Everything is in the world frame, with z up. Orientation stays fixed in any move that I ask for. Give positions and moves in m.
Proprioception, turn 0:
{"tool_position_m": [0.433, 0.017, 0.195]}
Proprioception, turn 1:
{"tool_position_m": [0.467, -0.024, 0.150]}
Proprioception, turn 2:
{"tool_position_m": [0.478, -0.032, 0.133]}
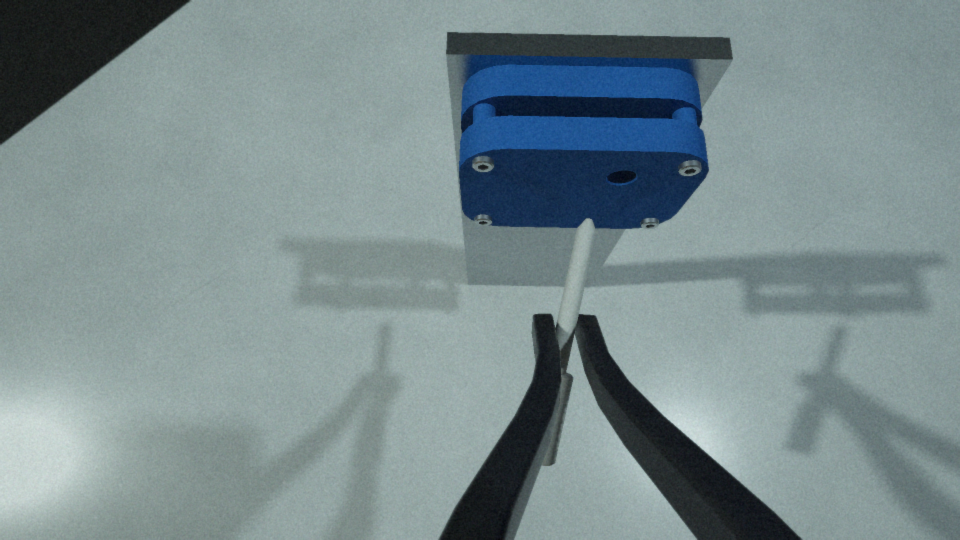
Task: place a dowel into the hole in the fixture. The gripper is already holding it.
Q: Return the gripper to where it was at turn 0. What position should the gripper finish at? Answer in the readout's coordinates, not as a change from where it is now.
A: [0.433, 0.017, 0.195]
